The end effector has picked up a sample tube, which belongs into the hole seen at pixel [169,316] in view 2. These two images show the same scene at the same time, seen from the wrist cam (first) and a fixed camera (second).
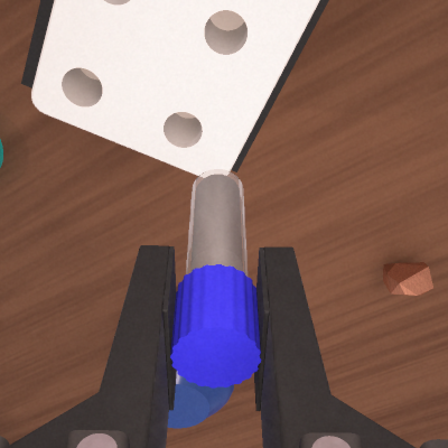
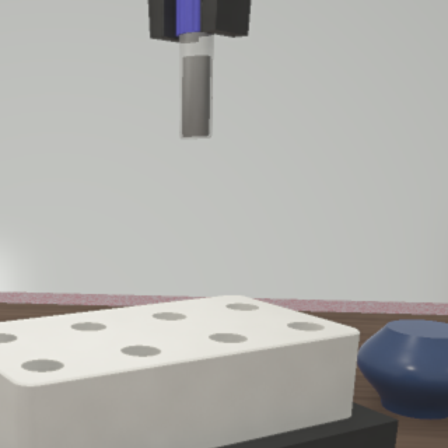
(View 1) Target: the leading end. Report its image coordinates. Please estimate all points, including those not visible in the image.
[217, 189]

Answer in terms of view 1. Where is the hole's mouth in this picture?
[225, 33]

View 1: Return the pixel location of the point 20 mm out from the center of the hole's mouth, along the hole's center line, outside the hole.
[223, 58]

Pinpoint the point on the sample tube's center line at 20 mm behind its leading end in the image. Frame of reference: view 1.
[217, 243]

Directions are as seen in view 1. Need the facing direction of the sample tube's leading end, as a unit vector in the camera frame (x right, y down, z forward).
[0.01, -0.64, 0.77]

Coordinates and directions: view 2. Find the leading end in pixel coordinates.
[195, 138]

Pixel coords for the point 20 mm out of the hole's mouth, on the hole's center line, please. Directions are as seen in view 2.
[171, 262]

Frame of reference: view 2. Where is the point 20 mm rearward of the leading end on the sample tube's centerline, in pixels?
[196, 80]

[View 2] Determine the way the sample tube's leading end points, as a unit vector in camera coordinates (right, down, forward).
[0.03, 0.97, 0.24]

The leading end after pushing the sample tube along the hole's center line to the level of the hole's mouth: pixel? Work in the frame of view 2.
[188, 309]

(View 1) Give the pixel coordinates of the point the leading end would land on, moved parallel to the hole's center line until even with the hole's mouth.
[226, 79]

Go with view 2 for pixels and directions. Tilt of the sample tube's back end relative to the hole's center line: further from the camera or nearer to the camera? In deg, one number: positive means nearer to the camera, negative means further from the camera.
-1

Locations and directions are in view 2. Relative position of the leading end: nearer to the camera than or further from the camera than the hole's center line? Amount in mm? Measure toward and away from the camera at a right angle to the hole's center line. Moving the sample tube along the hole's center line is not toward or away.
further, 11.9 mm

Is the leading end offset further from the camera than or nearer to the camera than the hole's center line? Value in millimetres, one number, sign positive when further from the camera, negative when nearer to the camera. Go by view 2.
11.9

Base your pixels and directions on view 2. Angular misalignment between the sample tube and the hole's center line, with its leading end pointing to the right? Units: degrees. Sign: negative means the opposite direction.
2

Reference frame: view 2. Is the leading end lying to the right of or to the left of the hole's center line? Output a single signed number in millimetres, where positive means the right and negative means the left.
6.8

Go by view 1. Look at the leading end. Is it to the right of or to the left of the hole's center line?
right

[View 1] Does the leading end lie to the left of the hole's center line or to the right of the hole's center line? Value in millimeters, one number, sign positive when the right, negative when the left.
1.3
